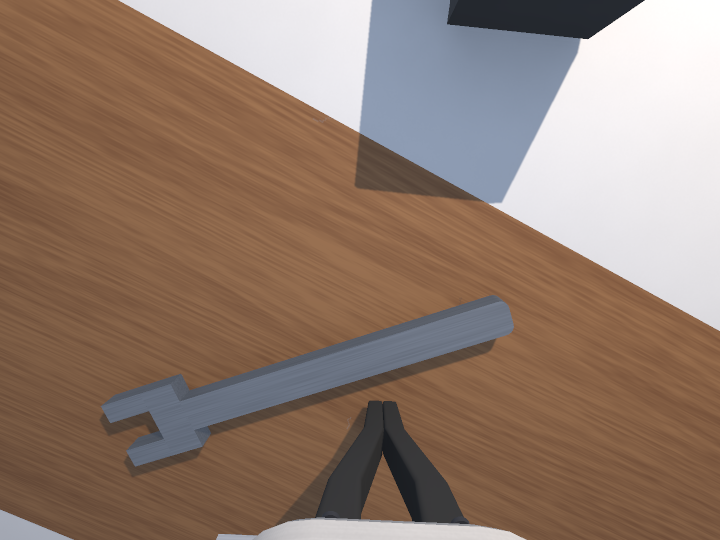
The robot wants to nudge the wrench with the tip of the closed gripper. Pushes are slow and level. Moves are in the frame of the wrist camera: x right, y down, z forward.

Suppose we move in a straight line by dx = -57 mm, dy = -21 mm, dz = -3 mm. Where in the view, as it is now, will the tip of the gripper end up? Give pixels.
[260, 373]

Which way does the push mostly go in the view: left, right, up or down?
left

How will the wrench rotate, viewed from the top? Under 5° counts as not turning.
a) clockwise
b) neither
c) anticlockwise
b

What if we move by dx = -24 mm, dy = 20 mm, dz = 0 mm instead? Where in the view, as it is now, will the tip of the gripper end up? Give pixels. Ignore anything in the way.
[330, 457]

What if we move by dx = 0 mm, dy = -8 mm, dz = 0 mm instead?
[381, 397]

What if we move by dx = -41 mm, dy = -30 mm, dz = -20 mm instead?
[287, 362]
